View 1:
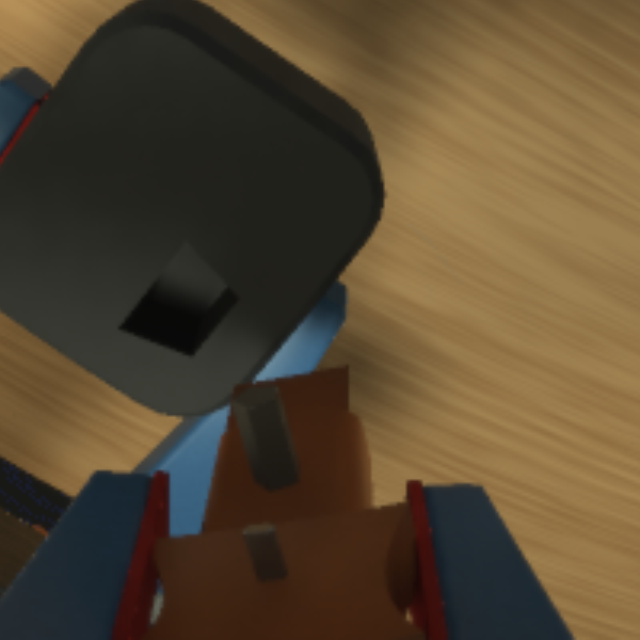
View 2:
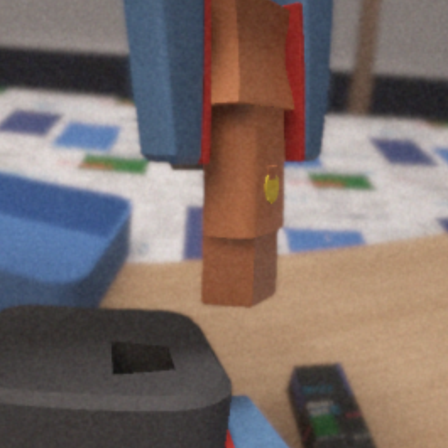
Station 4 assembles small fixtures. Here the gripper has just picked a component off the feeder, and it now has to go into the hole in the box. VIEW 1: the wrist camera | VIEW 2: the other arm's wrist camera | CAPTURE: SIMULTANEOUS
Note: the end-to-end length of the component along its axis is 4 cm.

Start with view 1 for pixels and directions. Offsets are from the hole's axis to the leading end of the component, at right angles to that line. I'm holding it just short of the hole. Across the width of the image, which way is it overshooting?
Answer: To the right.
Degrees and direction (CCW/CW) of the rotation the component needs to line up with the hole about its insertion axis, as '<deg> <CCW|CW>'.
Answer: 41.8 CCW
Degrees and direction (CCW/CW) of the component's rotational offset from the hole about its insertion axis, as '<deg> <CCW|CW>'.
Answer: 41.8 CW
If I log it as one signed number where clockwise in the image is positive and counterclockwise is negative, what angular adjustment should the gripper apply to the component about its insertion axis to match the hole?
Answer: -41.8°
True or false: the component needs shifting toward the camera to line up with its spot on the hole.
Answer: True
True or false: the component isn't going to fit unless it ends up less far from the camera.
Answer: True
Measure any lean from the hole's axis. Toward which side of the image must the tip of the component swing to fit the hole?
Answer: Left
